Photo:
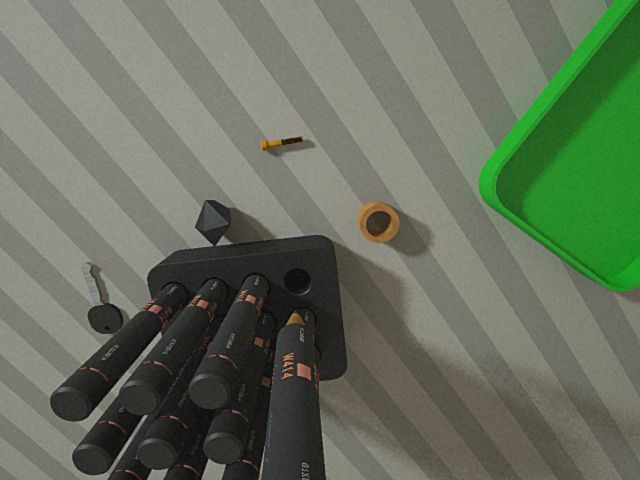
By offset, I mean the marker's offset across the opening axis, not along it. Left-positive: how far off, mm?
-1 mm
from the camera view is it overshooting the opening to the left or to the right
to the right
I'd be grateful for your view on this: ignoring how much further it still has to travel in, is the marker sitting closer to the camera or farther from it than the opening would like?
closer
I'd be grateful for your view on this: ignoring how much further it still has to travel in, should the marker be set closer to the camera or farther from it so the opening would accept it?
farther
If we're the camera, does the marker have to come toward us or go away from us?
away from us
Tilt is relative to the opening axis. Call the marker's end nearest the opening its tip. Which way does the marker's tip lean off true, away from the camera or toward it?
Away
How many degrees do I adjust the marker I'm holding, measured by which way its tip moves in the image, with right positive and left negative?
3°
